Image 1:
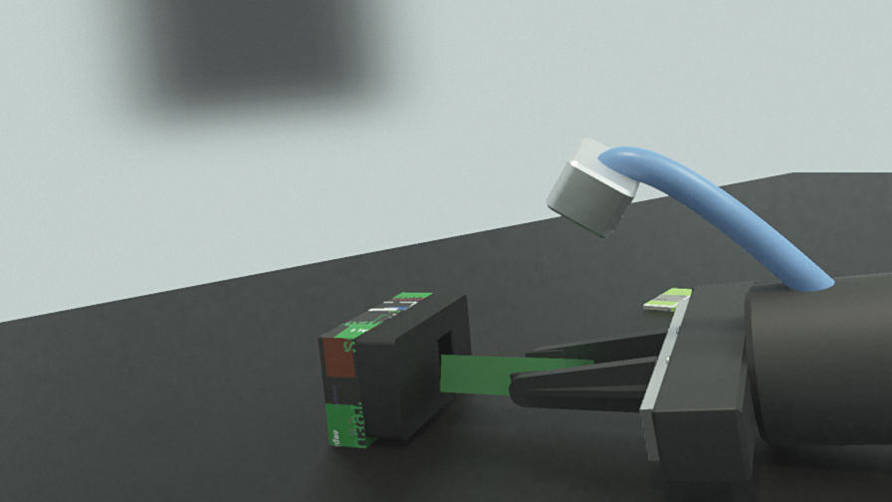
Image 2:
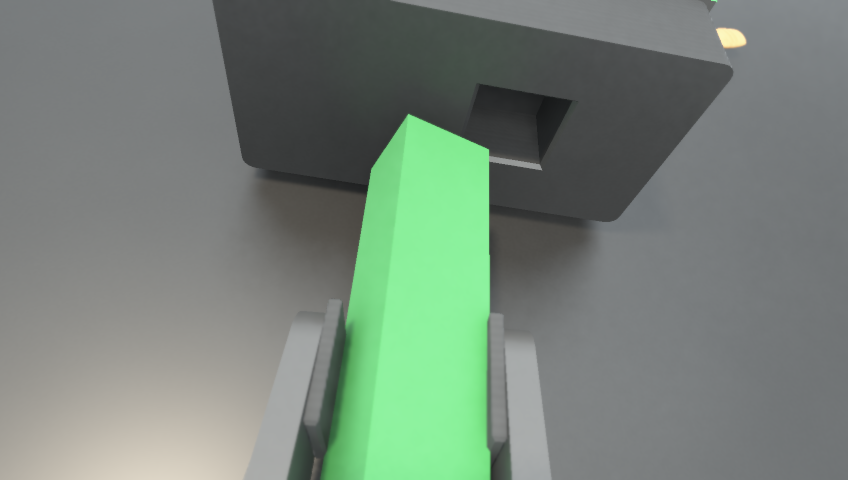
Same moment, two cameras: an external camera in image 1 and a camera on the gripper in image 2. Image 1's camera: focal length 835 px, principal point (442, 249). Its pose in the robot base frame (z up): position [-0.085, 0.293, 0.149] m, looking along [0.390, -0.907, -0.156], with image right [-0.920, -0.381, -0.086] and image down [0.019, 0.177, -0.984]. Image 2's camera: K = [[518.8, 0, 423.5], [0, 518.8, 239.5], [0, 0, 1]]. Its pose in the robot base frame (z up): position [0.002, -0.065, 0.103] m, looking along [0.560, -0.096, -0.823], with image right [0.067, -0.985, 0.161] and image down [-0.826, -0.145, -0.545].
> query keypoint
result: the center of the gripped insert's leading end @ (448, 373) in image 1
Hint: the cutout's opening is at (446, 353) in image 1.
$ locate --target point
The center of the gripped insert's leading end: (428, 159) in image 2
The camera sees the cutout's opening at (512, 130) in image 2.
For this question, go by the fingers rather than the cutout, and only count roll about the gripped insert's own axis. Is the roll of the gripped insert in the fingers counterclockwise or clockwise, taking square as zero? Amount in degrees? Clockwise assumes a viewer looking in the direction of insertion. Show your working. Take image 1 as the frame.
Across its tip, its midline runs from (447, 391) to (448, 355)
Square in the fingers, that would run from (450, 389) to (445, 356)
So it's rolled about 25° clockwise
Final answer: clockwise, 25°
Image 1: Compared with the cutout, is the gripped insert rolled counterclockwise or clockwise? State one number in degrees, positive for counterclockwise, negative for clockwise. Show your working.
Across its tip, its midline runs from (447, 391) to (448, 355)
Matched to the cutout, that would run from (449, 390) to (446, 356)
So it's rolled about 18° clockwise
Final answer: -18
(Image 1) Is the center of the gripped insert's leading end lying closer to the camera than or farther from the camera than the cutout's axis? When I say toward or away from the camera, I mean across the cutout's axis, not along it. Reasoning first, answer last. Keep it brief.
Image 1: tip at (448, 373), cutout at (446, 353)
Image 2: tip at (428, 159), cutout at (512, 130)
Let g be the gap along the axis, d the offset away from image 1's camera, and s the offset downward in image 1
s ≈ 10.2 mm
In image 1 it looks 0.9 mm out along the axis: 0.92 g + 0.38 d = 0.9
In image 2 it looks -17.3 mm across the axis (right is positive): 0.8 d - 0.6 s = -17.3
Solving: g = 6.8 mm, d = -14.0 mm
Final answer: closer
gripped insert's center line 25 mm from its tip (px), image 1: (495, 375)
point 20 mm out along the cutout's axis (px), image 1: (483, 354)
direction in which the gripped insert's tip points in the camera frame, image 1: [-0.92, 0.02, 0.39]
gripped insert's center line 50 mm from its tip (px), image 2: (407, 403)
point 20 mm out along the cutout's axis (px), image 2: (515, 206)
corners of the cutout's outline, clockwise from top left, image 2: (479, 87), (572, 104), (539, 167), (458, 153)
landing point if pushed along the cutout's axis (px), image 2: (430, 135)
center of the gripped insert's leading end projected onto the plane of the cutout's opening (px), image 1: (435, 372)
